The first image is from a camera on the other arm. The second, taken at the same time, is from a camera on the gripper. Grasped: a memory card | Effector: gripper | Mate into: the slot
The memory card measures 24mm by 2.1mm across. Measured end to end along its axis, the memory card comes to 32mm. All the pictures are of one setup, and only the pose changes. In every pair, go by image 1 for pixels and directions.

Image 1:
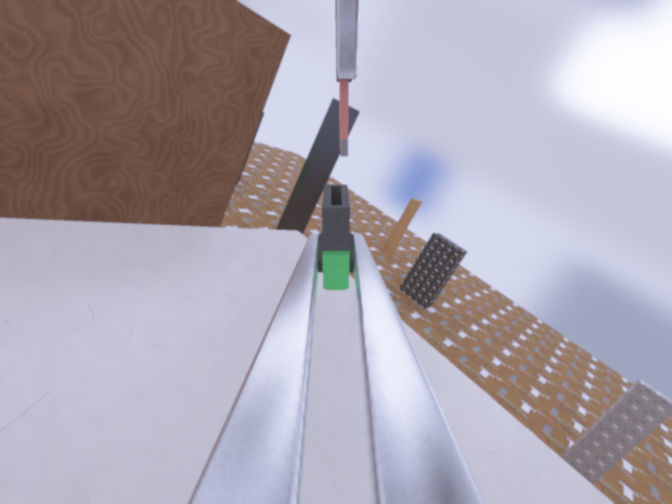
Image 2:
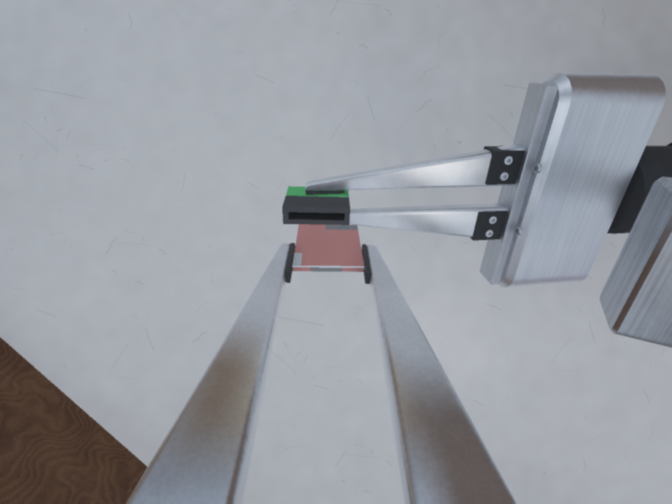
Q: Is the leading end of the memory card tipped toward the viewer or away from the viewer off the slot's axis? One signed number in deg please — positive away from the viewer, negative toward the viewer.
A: 0.8
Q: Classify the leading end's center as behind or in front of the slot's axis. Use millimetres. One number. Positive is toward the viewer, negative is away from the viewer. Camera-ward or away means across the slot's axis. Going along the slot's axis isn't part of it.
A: 5.4
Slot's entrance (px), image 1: (336, 194)
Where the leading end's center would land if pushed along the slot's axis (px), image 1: (343, 199)
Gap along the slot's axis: 15.2 mm

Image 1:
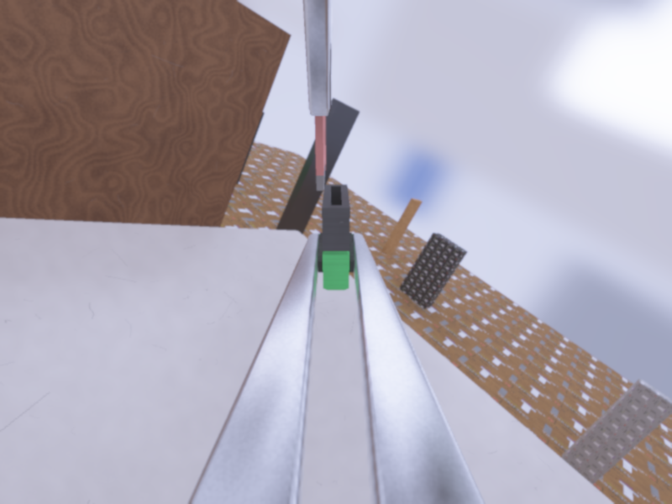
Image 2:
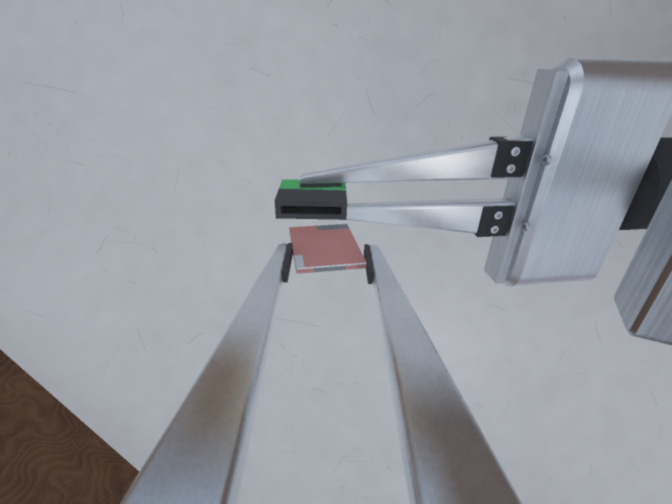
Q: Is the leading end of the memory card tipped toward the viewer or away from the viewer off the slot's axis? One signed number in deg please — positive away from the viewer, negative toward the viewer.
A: 10.1
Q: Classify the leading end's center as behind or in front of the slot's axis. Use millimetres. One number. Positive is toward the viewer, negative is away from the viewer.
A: 3.3
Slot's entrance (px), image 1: (336, 194)
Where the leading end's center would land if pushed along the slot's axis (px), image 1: (322, 197)
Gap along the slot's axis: 7.2 mm
